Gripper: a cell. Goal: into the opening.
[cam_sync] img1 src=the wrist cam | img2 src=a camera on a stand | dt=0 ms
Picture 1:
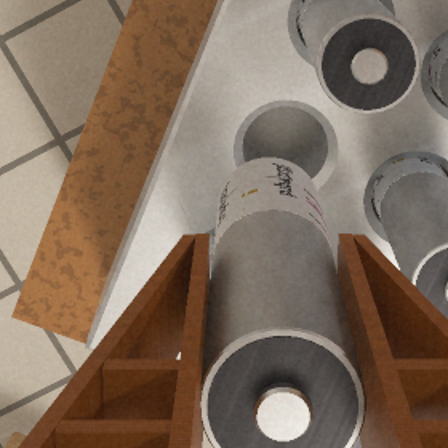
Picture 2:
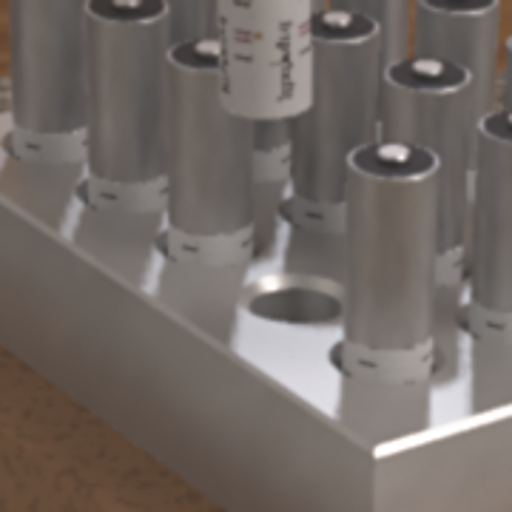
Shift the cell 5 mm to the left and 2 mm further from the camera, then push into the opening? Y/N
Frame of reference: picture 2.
No. That move goes the wrong way. Swing the cell's back end 2° to the right, pivoting on its tip. Shift the cell 5 mm to the right and 2 mm further from the camera. Then guide it straight in.
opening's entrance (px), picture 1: (285, 150)
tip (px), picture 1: (268, 205)
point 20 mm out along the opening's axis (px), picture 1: (292, 191)
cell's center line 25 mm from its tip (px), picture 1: (274, 281)
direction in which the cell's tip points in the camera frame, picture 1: [0.01, -0.15, 0.99]
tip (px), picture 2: (266, 104)
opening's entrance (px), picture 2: (295, 298)
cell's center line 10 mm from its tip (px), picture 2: (264, 42)
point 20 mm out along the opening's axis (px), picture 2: (297, 184)
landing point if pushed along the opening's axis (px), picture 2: (264, 302)
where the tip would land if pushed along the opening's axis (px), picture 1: (262, 132)
